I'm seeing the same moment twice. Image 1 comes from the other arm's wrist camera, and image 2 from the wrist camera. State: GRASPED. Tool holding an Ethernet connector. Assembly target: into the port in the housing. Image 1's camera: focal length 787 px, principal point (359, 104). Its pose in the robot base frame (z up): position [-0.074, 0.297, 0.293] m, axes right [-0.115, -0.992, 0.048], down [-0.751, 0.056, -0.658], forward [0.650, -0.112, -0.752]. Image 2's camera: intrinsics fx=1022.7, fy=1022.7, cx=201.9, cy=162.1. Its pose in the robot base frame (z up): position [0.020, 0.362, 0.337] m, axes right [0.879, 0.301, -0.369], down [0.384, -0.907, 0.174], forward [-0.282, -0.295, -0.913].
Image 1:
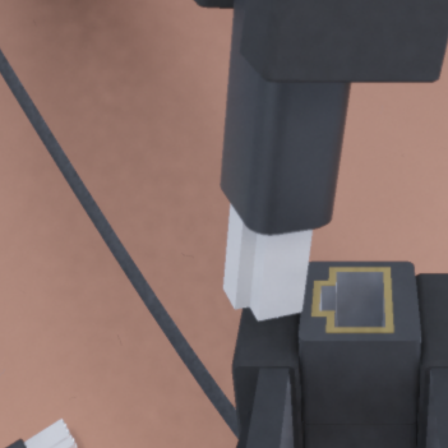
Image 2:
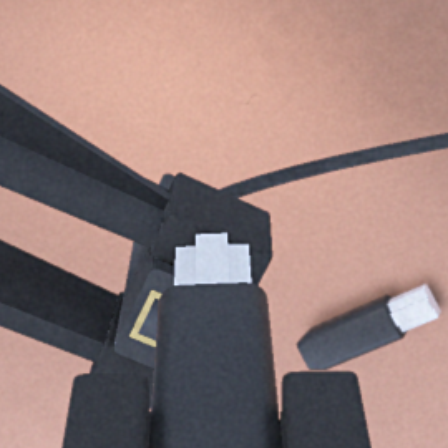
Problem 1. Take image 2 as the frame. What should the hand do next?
Swing the Ethernet connector's tail end 9° closer to the camera, pivoting on its leading end. Twist it 27° clockwise, as seen from its tail end. Shift the Ethernet connector 5.2 mm left and 12.8 mm farther from the camera. Then guide it straight in.
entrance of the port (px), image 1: (359, 298)
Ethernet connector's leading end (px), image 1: (265, 293)
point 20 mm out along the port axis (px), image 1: (359, 182)
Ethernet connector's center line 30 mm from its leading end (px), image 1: (285, 104)
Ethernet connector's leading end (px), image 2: (213, 262)
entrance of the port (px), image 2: (179, 329)
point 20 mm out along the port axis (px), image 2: (176, 392)
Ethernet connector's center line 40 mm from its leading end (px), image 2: (215, 431)
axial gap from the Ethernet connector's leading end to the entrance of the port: 1.2 mm
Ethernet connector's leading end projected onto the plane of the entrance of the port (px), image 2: (213, 259)
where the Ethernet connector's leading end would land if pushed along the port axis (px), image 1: (265, 299)

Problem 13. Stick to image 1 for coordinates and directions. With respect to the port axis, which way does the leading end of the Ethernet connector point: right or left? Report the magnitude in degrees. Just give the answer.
left, 8°

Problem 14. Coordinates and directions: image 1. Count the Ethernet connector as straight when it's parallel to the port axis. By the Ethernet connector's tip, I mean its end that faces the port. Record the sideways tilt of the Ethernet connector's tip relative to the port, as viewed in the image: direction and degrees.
Left, 8°

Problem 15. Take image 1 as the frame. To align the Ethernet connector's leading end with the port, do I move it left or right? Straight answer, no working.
right

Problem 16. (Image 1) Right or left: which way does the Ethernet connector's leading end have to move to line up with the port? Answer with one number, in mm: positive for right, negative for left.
13.8
